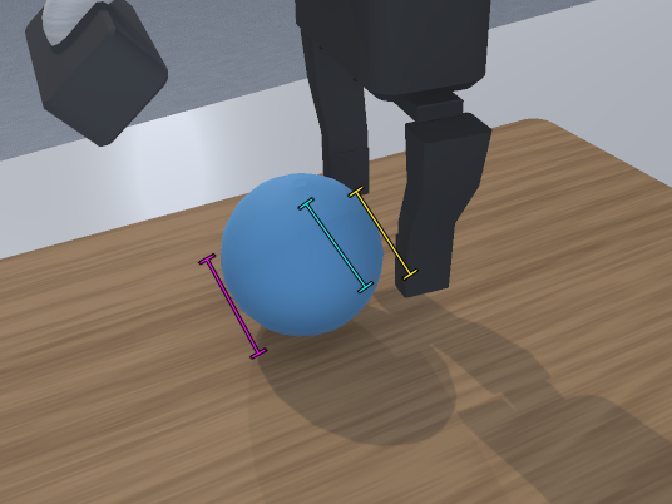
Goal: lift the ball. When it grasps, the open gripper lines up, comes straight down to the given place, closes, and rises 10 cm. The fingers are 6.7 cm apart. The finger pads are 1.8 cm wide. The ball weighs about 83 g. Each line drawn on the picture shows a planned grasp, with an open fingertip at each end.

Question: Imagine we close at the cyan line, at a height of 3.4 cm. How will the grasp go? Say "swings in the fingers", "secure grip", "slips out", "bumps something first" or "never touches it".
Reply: secure grip
